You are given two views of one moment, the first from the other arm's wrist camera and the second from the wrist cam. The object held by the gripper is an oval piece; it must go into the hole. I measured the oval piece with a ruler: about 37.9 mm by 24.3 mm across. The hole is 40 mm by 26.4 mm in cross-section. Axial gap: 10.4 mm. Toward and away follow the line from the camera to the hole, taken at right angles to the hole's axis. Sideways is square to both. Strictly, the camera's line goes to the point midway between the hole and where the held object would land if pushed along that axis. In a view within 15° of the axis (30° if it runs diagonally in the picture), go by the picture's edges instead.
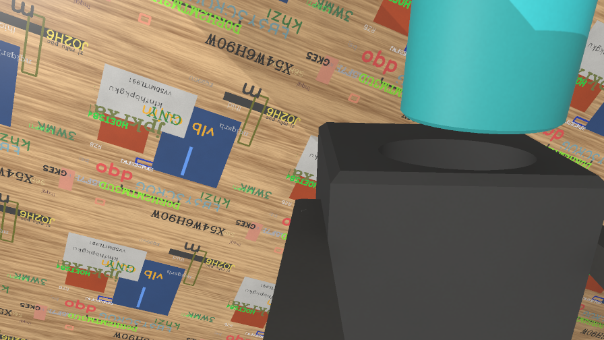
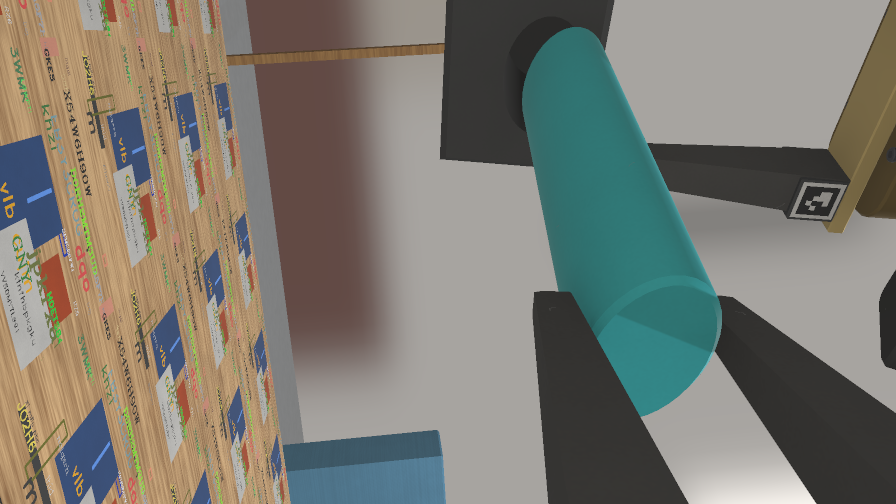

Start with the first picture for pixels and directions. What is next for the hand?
Swing the oval piece's back end 5° away from the camera, pivoting on its leading end. Twist it 6° counterclockwise, as seen from its back end. Shift the oval piece 4.3 mm left and 3.6 mm away from the camera. Then guide it straight in.
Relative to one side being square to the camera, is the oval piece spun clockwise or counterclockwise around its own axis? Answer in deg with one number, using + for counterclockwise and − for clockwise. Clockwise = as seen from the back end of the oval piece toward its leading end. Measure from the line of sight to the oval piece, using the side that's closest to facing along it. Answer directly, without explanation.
16
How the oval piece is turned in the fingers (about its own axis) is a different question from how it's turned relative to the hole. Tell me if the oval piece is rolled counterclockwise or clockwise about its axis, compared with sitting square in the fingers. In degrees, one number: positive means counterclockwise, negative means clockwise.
-6
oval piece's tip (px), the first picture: (479, 117)
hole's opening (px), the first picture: (456, 152)
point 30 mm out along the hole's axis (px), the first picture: (473, 30)
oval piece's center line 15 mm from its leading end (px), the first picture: (491, 54)
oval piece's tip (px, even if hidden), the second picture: (562, 86)
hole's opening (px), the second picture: (544, 79)
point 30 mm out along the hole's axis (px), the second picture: (547, 122)
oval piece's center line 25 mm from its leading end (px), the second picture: (575, 126)
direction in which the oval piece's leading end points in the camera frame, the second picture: [-0.01, -0.63, 0.77]
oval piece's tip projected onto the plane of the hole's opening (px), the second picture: (561, 72)
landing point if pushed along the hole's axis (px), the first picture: (473, 159)
